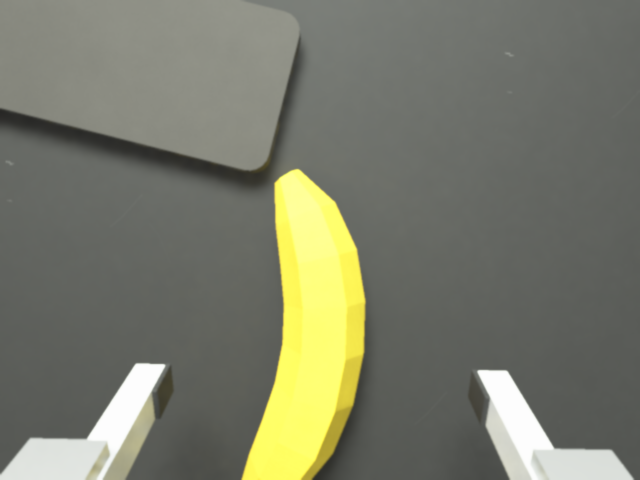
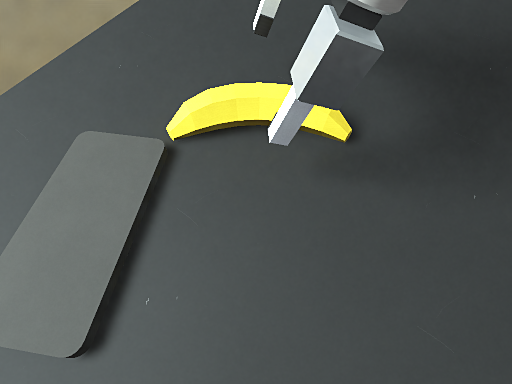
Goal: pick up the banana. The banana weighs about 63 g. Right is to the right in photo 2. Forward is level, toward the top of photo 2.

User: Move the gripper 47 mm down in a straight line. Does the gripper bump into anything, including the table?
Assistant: Yes.
